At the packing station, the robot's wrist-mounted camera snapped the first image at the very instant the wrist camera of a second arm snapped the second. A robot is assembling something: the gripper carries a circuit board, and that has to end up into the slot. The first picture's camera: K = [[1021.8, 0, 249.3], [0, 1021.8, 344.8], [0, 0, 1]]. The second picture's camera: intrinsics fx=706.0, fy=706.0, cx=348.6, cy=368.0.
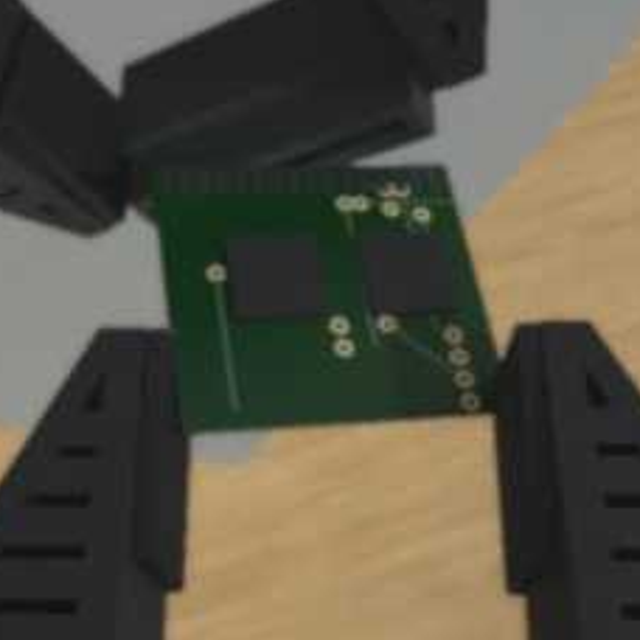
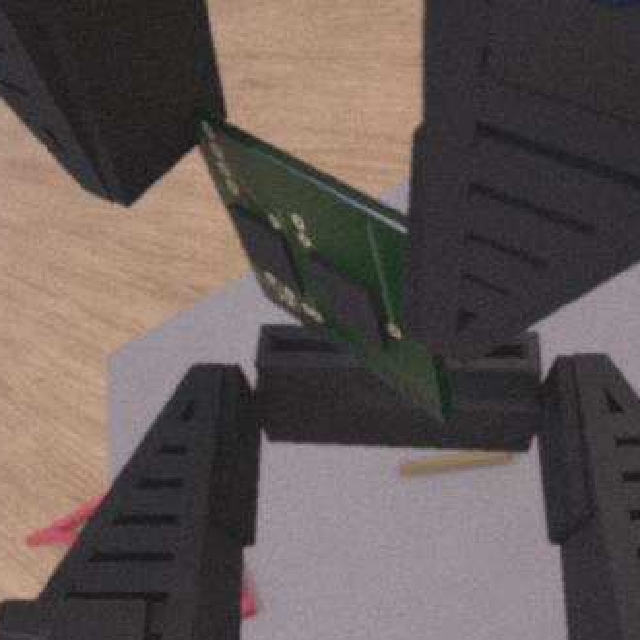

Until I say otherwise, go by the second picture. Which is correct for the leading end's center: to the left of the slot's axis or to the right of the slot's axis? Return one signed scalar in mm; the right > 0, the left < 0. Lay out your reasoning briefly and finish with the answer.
Leading end at (350, 351), slot at (396, 345)
Gap along the axis ≈ 3.8 mm
Pushed straight in, it lands at (352, 366)
Its miss has a component of 45.6 px to the left
Scale that way ≈ 7.41 px/mm
Offset = 45.6 / 7.41 = 6.2 mm
=> -6.2
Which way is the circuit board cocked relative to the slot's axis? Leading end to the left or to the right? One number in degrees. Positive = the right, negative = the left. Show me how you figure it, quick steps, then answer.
Leading end at (350, 351)
30 mm back along its center line: (289, 166)
If it were straight, that would be at (331, 179)
The difference has a component of 42.4 px to the left
At about 10.56 px/mm, that's 42.4 / 10.56 = 4.0 mm
Its tail end leans asin(4.0 / 30) = 8° that way, so its leading end points to the right
=> 8
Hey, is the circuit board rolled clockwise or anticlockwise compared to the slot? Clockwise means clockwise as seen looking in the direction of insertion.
Clockwise
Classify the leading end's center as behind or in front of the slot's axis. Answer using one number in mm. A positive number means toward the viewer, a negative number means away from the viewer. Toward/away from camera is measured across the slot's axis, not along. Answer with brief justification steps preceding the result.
The second picture: leading end at (350, 351), slot at (396, 345)
The first picture: leading end at (301, 169), slot at (272, 174)
Let g be the gap along the axis, d the offset away from the second picture's camera, and s the offset to the right in the second picture
s ≈ -6.2 mm
In the second picture it looks -0.7 mm out along the axis: 0.54 g + 0.84 d + 0.05 s = -0.7
In the first picture it looks -0.6 mm out along the axis: 0.8 g + 0.48 d + 0.36 s = -0.6
Solving: g = 3.8 mm, d = -2.9 mm
=> 2.9
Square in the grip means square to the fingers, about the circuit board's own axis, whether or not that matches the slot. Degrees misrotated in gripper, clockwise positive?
+14°
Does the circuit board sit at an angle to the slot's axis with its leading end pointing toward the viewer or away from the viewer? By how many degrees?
Toward, 5 deg
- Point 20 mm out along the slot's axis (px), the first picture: (270, 323)
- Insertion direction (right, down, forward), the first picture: [0.02, -0.89, 0.45]
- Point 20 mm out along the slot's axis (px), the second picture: (396, 248)
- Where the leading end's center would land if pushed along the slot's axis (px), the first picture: (301, 142)
